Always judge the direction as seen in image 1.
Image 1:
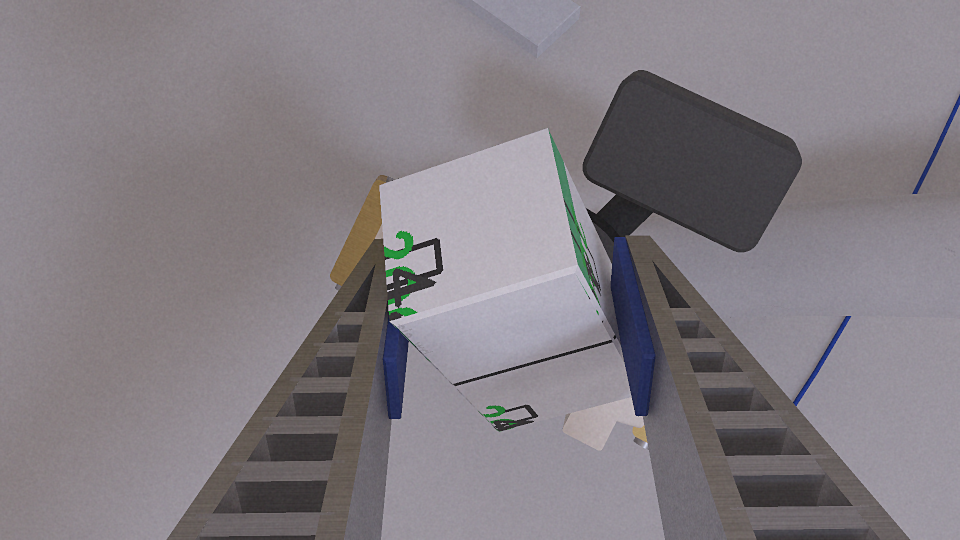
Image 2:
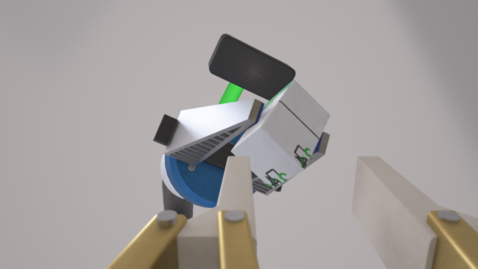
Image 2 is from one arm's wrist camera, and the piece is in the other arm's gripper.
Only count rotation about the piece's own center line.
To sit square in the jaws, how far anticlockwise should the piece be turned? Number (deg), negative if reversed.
-20
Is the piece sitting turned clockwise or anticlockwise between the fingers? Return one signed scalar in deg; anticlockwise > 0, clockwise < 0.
20
